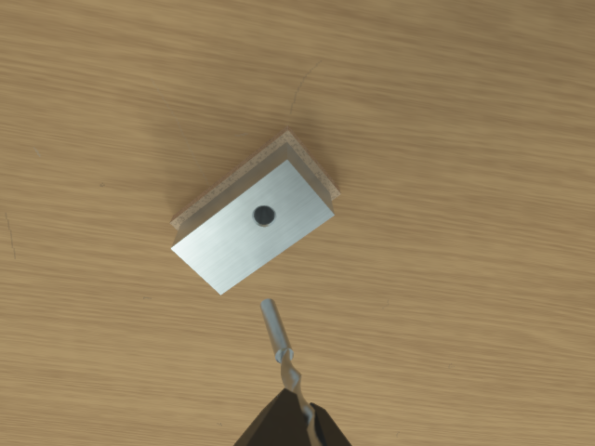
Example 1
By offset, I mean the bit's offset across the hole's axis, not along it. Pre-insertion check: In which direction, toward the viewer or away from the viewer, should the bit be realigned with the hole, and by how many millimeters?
Toward the viewer, 25.9 mm

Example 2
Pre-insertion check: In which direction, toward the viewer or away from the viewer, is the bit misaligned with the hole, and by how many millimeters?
Away from the viewer, 25.9 mm

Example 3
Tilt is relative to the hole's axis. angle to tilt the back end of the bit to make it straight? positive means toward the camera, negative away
-7.5°

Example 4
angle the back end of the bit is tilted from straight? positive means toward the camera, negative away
+7.5°

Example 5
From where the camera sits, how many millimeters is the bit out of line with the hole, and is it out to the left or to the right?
2.9 mm, to the right

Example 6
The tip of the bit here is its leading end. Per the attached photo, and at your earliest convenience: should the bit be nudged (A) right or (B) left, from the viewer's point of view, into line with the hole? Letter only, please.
B

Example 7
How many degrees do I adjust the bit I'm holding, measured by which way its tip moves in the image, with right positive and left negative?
10.8°

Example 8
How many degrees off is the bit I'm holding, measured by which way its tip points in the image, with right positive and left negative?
-10.8°

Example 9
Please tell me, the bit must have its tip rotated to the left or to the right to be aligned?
To the right.
